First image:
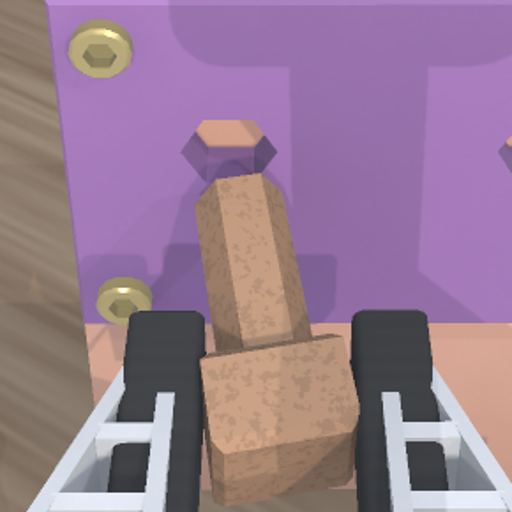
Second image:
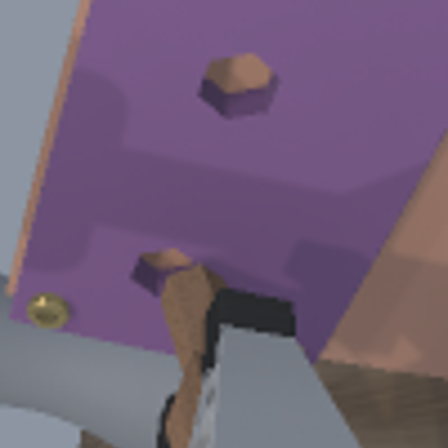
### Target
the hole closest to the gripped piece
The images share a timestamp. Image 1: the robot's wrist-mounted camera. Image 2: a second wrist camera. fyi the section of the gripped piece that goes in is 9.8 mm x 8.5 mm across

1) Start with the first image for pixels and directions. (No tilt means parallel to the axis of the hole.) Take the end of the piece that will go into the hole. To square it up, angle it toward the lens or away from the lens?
Away from the lens
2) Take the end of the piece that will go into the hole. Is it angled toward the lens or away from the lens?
Toward the lens
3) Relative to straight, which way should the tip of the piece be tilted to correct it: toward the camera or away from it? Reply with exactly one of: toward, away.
away
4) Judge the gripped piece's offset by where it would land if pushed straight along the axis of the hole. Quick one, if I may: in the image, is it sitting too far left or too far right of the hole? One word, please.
right
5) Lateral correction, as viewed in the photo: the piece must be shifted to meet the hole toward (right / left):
Left
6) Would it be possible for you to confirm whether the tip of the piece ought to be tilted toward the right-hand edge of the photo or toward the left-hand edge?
It ought to be tilted toward the right-hand edge.
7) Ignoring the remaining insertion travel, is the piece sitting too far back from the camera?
Yes.
